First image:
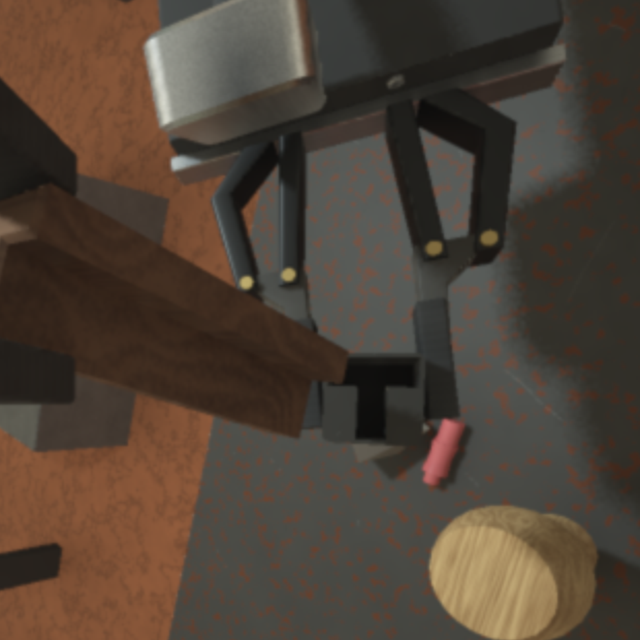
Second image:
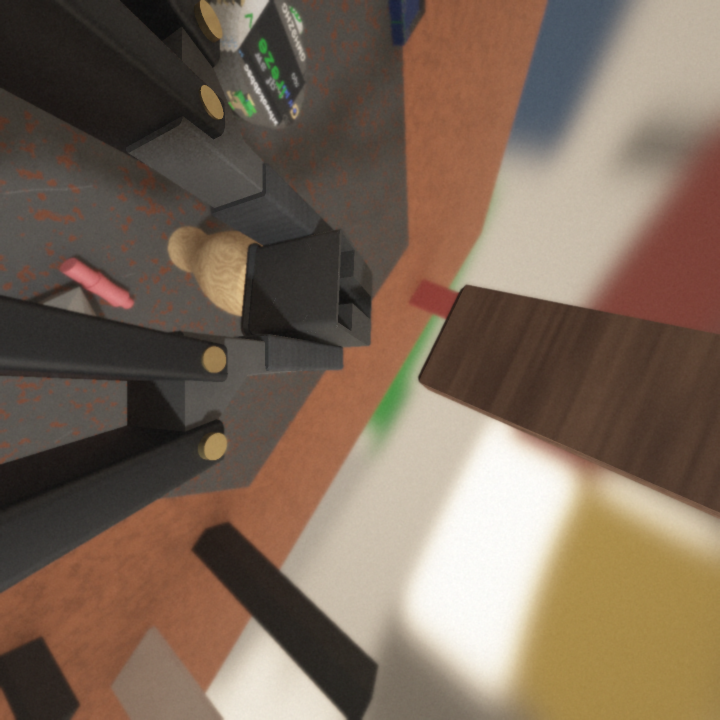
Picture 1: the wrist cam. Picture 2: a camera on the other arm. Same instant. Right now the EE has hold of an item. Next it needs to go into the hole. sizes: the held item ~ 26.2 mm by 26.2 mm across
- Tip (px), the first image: (298, 393)
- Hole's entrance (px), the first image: (371, 398)
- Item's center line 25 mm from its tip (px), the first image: (249, 374)
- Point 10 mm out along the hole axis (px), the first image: (372, 397)
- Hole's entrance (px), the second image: (357, 294)
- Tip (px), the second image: (447, 349)
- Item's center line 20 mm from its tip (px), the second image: (525, 375)
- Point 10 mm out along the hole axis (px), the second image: (387, 290)
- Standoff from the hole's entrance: 27.8 mm
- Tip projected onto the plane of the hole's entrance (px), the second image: (355, 353)
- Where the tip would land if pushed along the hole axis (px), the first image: (307, 397)

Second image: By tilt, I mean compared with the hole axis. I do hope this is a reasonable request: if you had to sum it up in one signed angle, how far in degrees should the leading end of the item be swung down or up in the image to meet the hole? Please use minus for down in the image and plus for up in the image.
-19.2°

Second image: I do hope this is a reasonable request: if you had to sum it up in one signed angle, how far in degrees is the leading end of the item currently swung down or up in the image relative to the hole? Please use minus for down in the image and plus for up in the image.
+19.2°

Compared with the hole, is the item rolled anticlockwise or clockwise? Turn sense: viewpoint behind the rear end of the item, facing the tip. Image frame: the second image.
Clockwise

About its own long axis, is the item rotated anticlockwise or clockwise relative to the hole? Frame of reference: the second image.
Clockwise

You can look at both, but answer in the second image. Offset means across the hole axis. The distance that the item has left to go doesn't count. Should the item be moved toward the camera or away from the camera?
away from the camera

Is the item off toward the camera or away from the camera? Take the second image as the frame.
toward the camera

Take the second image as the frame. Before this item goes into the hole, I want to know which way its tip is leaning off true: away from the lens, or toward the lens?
Away from the lens

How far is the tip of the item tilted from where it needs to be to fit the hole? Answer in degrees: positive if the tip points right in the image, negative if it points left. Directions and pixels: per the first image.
+23.1°

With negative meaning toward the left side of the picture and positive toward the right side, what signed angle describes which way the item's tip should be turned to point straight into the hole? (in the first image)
-23.1°
